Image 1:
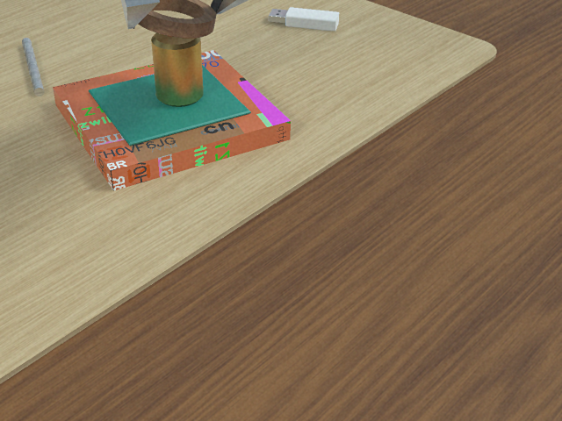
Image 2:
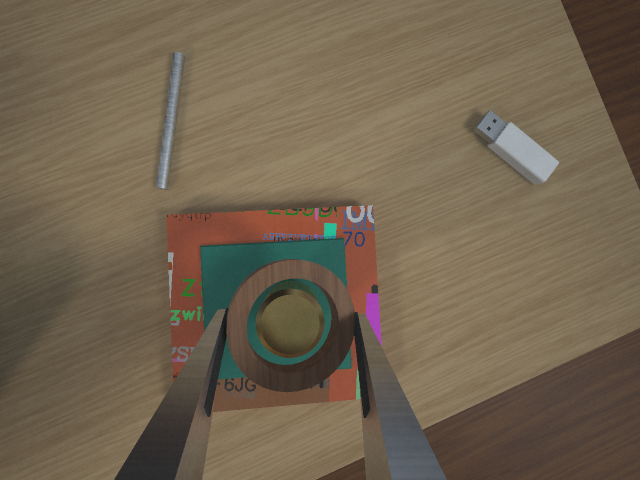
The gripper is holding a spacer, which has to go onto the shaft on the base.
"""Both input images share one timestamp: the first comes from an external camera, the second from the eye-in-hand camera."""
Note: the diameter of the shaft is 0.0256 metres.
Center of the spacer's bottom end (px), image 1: [172, 21]
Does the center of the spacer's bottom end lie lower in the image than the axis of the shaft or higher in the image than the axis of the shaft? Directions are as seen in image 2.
Higher
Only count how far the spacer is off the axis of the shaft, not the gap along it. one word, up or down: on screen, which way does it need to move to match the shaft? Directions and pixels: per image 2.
down
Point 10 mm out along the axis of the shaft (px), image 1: [174, 17]
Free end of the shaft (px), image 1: [175, 35]
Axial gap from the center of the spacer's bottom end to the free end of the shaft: 6.4 mm
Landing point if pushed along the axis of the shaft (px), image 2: [290, 316]
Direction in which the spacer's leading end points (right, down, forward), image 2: [-0.28, 0.02, 0.96]
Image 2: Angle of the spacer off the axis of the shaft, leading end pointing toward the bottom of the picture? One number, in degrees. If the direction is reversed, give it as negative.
-0.5
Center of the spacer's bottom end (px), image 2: [289, 320]
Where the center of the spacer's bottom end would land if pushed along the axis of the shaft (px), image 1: [173, 33]
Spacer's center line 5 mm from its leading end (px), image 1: [174, 12]
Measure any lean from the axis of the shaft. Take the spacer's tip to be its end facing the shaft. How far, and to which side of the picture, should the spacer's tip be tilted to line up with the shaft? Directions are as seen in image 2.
12.5° to the right
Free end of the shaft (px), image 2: [290, 324]
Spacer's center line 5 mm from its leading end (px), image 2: [292, 323]
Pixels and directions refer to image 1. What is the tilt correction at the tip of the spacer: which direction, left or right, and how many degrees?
Right, 12.0°
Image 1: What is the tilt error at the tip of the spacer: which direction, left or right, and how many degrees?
Left, 12.0°
